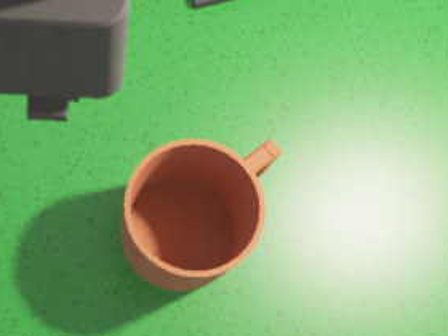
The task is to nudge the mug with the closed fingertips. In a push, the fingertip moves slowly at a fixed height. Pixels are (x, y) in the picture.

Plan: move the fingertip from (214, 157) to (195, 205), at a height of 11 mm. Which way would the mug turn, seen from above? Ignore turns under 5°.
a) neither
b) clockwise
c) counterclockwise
a
